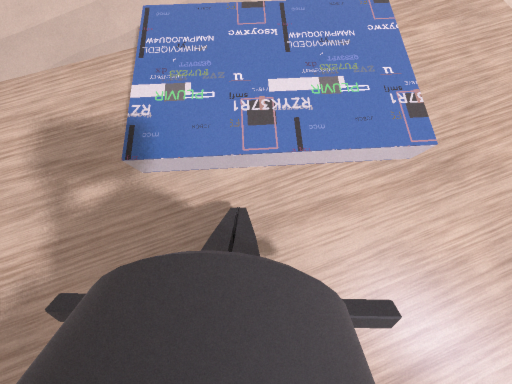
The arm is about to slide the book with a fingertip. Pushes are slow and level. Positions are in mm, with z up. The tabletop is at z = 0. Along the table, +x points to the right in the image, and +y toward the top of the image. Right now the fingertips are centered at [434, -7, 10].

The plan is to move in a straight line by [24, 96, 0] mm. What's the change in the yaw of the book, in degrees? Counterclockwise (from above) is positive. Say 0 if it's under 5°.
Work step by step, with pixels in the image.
The push goes from [238, 213] to [275, 80].
In the image, it goes mostly up.
The center of mass is at [272, 79].
The push's line passes through the center of mass.
Pushing up, through the center of mass, slides it with almost no turn.
Answer: 0
